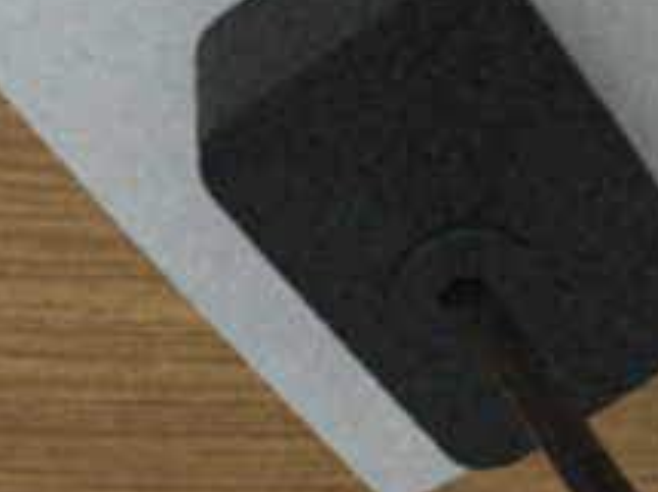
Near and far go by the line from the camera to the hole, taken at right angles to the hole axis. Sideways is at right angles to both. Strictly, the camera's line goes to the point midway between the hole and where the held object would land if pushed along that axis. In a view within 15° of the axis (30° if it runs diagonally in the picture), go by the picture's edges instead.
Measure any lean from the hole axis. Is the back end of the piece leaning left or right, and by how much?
Right, 11°

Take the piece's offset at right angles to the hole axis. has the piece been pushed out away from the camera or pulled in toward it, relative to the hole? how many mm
pulled in toward the camera, 3 mm

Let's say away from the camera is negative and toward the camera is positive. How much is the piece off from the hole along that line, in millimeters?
+3 mm

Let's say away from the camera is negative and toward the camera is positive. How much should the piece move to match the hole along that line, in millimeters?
-3 mm

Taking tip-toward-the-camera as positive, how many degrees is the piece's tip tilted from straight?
12 degrees

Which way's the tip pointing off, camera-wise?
Toward the camera.
